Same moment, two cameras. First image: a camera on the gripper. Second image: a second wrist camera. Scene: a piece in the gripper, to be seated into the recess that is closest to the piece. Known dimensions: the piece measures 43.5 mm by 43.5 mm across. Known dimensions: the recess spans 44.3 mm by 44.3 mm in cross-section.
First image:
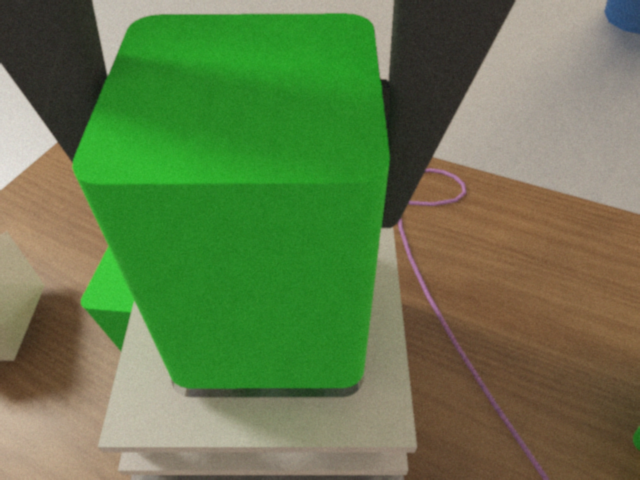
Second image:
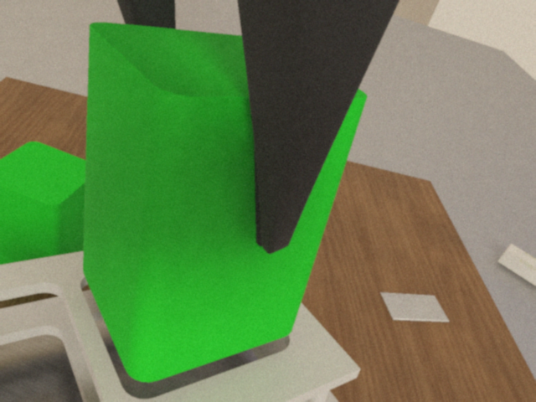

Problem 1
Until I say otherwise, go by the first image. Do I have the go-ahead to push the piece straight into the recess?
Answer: Yes. It's lined up and straight, so guide it straight in.
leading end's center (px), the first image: (271, 303)
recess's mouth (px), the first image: (271, 313)
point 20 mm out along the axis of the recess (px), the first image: (265, 264)
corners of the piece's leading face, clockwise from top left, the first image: (194, 235), (357, 234), (365, 388), (165, 388)
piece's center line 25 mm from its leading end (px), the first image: (262, 237)
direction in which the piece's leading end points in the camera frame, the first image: [0.01, 0.64, 0.77]
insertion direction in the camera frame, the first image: [0.00, 0.64, 0.77]
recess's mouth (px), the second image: (184, 309)
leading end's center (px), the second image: (187, 296)
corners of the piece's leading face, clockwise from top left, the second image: (78, 262), (221, 236), (300, 331), (133, 388)
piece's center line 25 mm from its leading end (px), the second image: (200, 216)
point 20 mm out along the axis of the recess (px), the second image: (194, 249)
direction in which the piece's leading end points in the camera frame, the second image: [-0.21, 0.85, 0.48]
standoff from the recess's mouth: 4.5 mm
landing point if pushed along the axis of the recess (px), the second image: (184, 309)
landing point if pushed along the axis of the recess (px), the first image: (272, 313)

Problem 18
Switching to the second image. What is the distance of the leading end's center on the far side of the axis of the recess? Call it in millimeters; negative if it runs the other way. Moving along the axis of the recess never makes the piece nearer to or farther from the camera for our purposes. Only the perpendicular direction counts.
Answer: +0.3
